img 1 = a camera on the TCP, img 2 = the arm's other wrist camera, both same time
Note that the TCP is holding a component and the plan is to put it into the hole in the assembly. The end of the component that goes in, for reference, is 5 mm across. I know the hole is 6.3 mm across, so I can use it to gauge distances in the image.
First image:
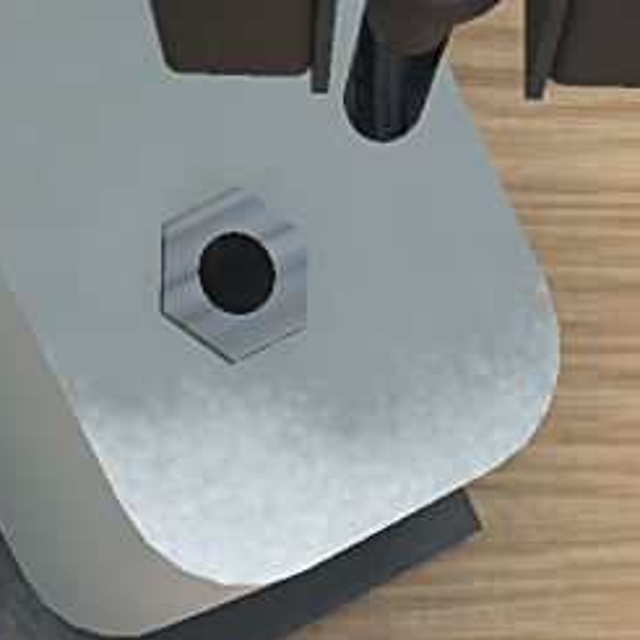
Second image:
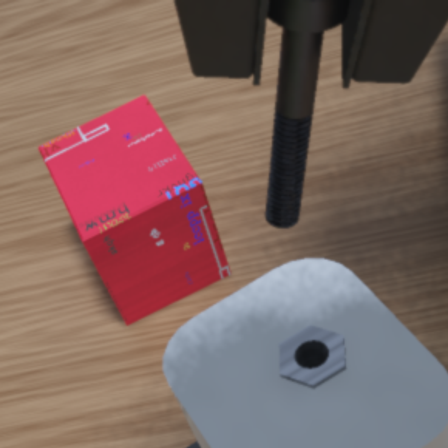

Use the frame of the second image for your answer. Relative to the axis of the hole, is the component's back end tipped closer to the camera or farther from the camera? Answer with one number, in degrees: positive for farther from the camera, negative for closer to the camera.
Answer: 3

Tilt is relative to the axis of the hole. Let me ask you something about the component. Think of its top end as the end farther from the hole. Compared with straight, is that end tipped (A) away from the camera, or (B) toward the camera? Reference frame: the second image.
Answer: A

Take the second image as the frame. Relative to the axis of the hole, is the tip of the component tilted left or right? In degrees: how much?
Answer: left, 15 degrees

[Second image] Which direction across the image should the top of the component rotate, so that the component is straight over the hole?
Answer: Left

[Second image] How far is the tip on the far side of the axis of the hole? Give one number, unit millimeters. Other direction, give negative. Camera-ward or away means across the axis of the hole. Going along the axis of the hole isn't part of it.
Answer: -1.2
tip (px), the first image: (383, 101)
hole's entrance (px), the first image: (236, 273)
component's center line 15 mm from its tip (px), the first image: (407, 18)
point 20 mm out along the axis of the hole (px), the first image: (314, 194)
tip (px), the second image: (281, 218)
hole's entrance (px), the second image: (311, 354)
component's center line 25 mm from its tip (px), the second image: (301, 43)
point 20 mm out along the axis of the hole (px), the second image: (295, 279)
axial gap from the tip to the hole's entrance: 34.2 mm
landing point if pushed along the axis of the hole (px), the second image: (313, 359)
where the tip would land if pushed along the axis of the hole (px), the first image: (234, 257)

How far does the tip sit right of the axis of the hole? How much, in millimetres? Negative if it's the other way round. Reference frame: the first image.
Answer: -0.2
